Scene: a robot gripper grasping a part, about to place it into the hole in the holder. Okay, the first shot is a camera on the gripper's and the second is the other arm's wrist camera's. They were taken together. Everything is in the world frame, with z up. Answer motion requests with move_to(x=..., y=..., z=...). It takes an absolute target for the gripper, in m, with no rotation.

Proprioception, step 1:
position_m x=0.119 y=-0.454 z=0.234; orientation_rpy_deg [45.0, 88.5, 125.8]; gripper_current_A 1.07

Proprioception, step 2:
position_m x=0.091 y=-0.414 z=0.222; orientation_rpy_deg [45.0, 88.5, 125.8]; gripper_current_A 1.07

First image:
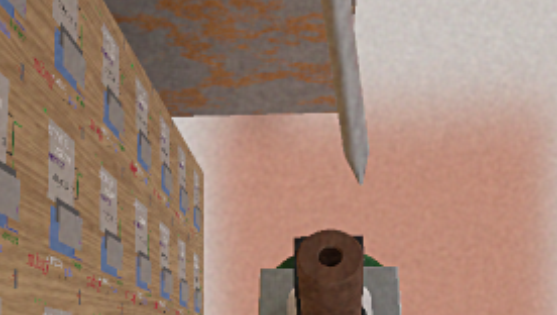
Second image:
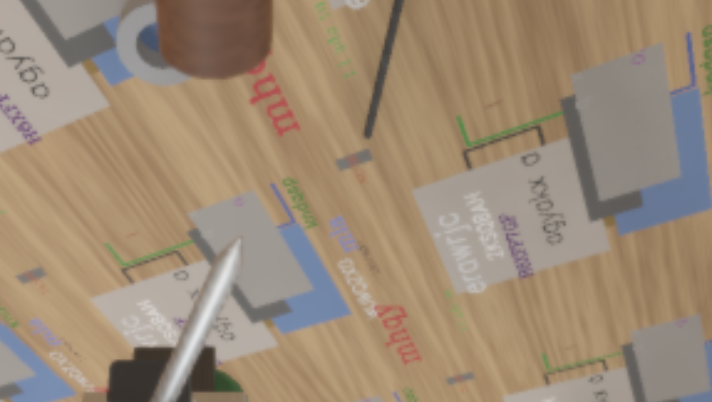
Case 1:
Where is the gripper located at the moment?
x=0.091 y=-0.414 z=0.222
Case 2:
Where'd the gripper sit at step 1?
x=0.119 y=-0.454 z=0.234
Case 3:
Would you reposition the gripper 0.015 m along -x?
move_to(x=0.076, y=-0.414, z=0.222)
